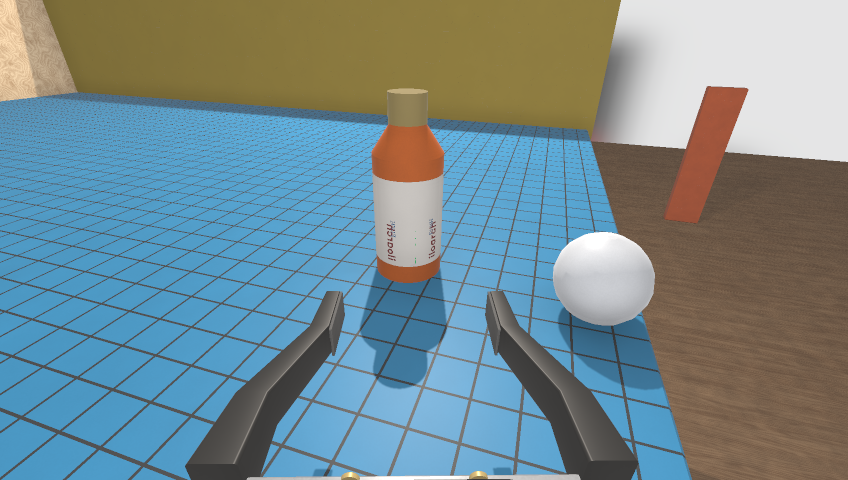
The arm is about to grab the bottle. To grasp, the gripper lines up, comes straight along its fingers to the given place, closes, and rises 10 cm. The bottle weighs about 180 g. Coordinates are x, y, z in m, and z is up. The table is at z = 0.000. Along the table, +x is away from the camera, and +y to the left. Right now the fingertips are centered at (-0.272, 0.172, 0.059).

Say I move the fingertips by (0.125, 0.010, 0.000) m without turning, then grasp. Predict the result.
It's held firmly, and lifts cleanly.

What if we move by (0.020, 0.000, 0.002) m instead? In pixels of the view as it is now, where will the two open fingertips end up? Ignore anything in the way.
(350, 277) and (481, 277)

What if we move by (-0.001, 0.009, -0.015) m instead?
(328, 328) and (465, 328)

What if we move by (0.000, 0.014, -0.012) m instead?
(317, 322) and (455, 322)

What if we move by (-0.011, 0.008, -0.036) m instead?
(329, 374) and (466, 373)
